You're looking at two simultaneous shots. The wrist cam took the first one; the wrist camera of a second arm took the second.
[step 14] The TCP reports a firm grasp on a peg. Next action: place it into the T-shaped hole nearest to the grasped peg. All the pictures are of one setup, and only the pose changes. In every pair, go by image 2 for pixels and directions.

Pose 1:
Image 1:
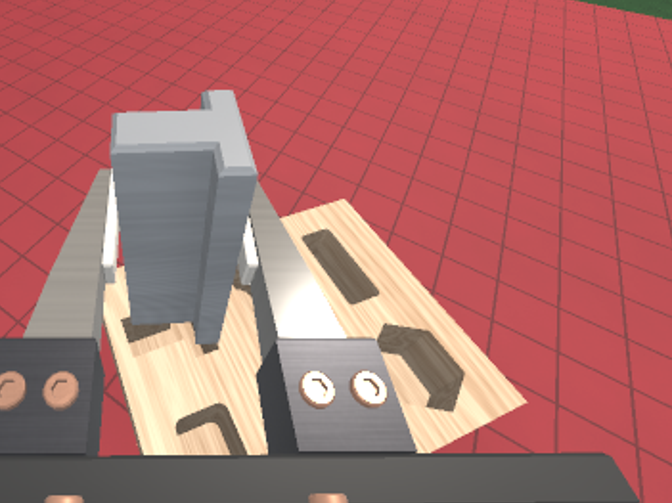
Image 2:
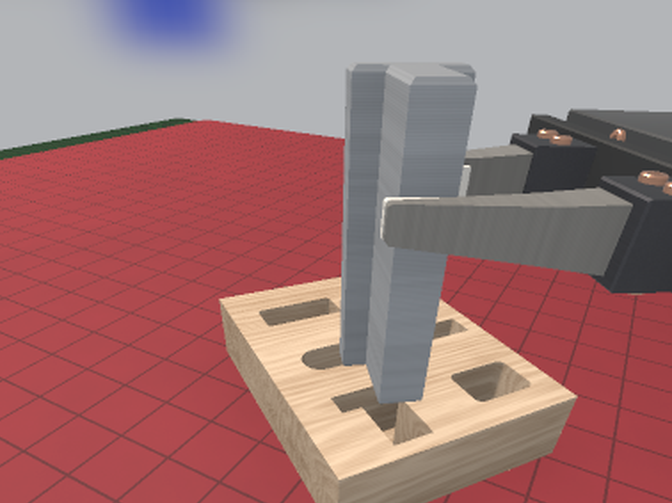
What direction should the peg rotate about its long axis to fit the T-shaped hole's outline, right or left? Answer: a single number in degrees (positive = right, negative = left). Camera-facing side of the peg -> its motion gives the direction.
+18
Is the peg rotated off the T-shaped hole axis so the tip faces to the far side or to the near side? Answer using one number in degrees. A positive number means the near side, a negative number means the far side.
-1

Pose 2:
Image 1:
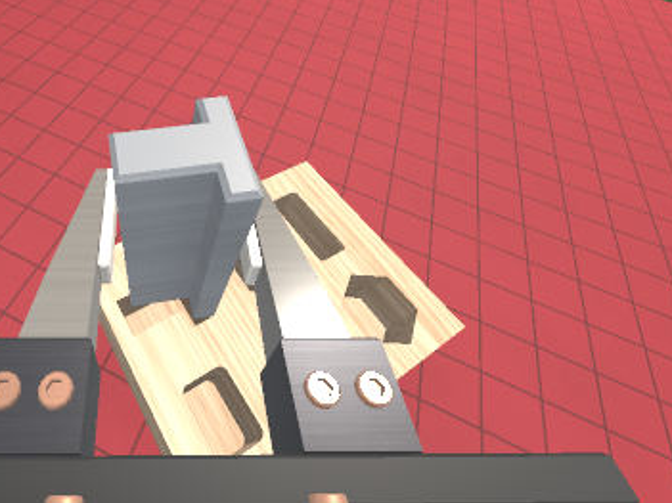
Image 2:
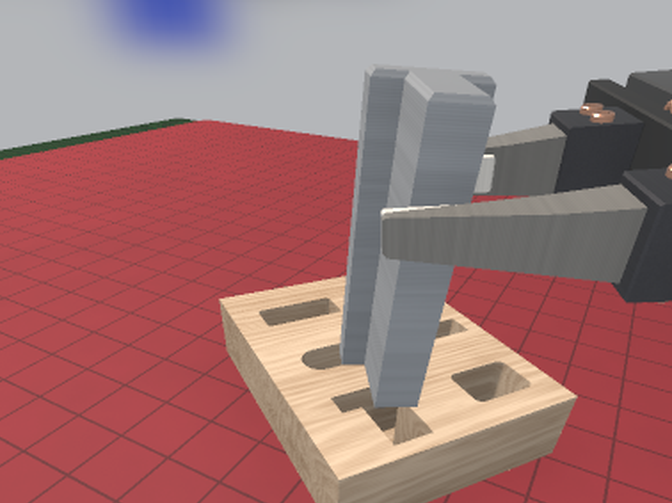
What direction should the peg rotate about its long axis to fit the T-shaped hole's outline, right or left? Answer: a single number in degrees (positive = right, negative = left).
+20
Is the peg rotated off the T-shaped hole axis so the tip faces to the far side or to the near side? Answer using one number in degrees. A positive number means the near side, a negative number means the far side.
-4

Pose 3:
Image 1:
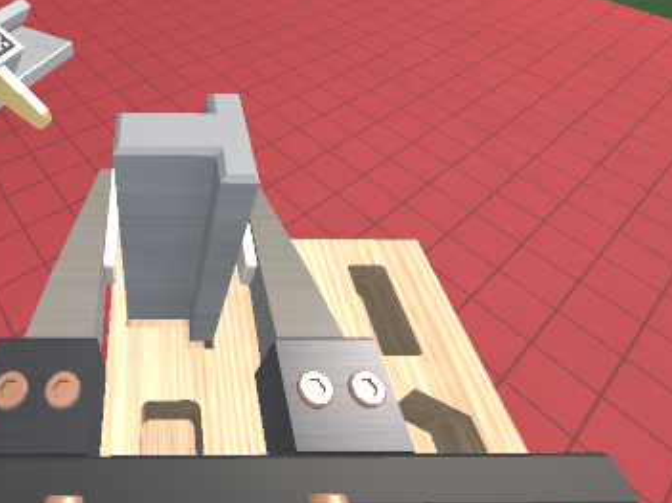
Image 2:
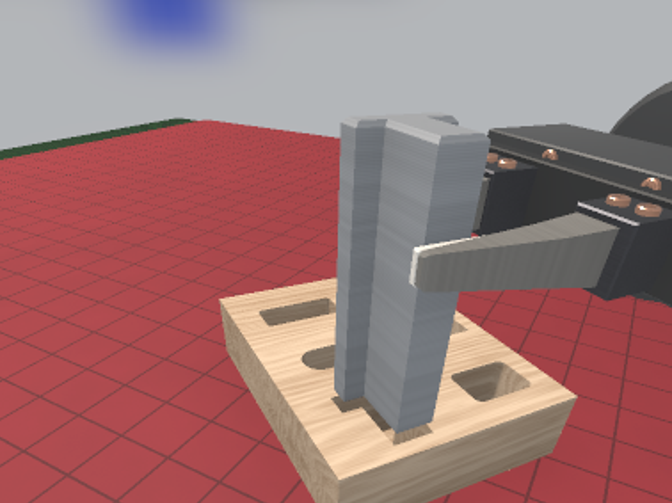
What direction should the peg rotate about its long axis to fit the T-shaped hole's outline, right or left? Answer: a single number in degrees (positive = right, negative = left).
0
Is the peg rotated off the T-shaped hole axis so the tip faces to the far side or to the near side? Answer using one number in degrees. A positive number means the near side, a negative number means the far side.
0

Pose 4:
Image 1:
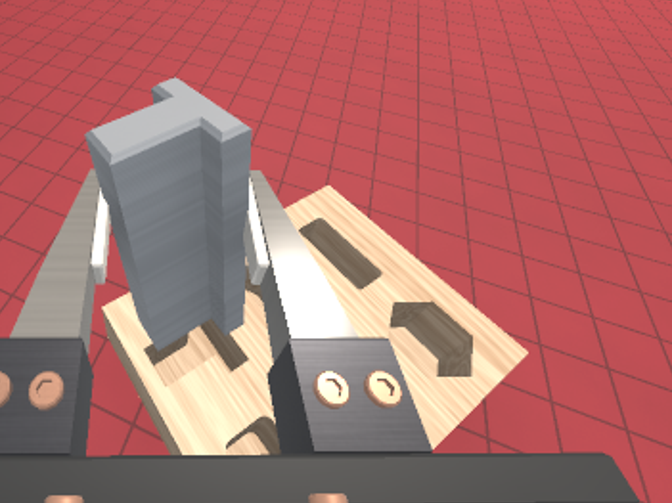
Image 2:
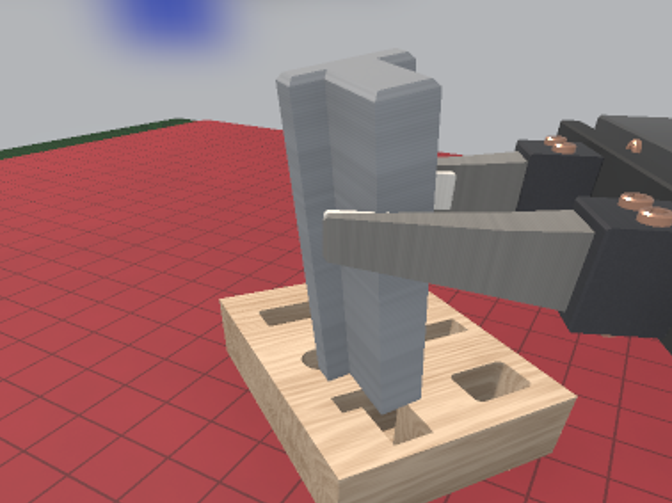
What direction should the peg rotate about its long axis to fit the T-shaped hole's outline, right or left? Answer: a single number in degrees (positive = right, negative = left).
+1
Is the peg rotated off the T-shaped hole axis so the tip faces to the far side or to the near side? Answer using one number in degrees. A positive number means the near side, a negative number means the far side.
-8

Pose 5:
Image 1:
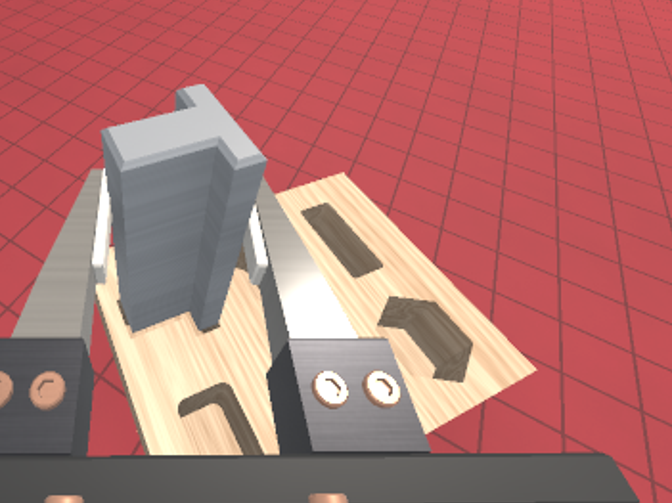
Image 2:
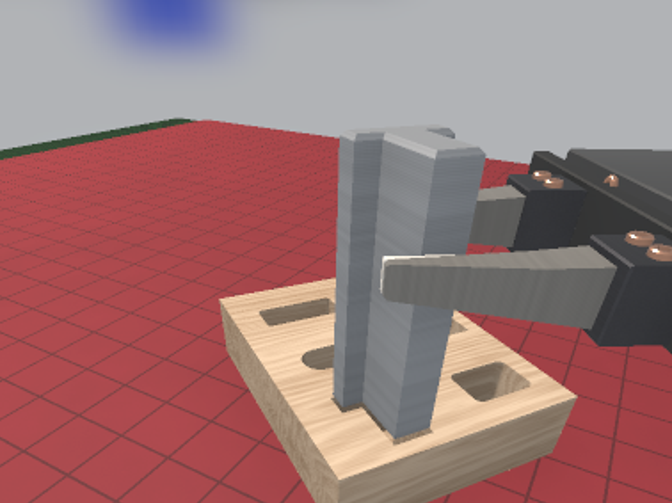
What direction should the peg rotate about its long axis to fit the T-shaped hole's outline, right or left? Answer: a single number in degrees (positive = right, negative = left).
0
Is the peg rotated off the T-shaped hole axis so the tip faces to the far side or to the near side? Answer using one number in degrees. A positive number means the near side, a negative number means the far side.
0

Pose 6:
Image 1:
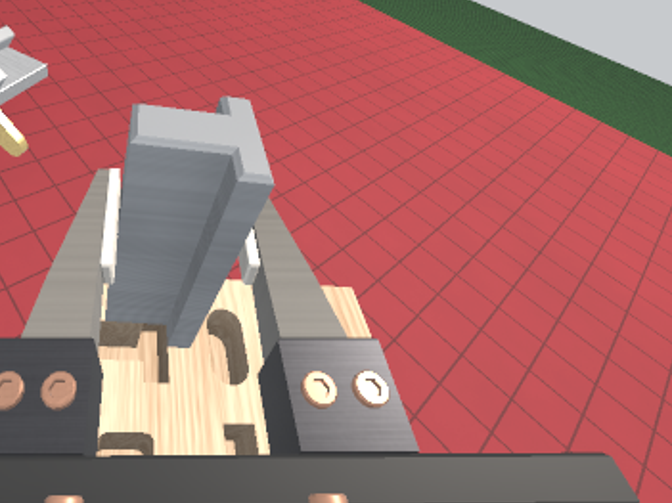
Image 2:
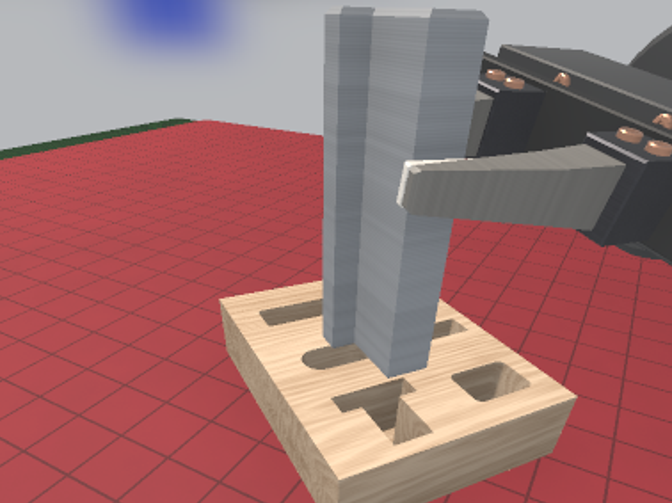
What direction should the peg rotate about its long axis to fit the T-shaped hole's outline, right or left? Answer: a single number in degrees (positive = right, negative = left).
+1
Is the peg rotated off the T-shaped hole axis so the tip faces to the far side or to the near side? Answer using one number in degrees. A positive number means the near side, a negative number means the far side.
0
